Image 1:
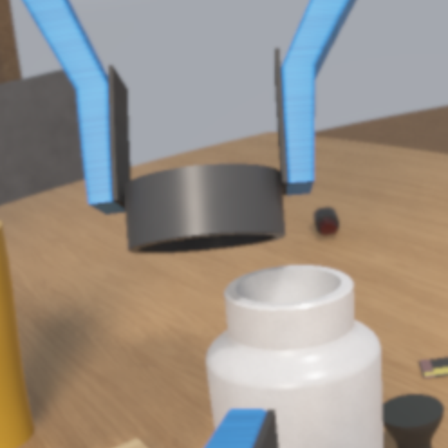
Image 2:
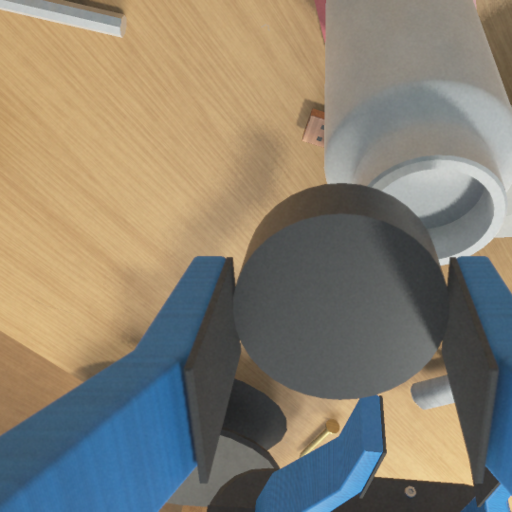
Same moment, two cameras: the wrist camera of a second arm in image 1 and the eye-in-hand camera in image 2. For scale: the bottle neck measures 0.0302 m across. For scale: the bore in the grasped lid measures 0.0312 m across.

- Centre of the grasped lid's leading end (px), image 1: (206, 243)
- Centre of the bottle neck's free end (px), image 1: (288, 284)
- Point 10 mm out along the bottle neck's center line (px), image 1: (285, 243)
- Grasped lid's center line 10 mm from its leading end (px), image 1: (203, 199)
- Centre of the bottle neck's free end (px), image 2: (430, 218)
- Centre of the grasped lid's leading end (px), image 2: (341, 273)
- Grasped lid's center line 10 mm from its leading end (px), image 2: (341, 300)
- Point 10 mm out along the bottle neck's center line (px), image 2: (436, 255)
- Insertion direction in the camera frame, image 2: [-0.01, -0.73, 0.68]
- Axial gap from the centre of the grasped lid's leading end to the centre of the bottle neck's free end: 12.1 mm
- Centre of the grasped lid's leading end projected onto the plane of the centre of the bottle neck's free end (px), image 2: (340, 227)
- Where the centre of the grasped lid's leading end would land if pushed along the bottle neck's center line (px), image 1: (211, 294)
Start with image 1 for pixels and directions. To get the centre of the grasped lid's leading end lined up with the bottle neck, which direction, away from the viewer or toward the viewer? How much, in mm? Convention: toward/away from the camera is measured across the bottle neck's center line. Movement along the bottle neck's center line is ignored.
Away, 1.9 mm
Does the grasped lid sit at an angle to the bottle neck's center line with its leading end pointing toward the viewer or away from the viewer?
Toward
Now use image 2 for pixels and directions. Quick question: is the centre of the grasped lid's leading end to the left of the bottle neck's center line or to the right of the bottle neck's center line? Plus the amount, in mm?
Left, 17.9 mm
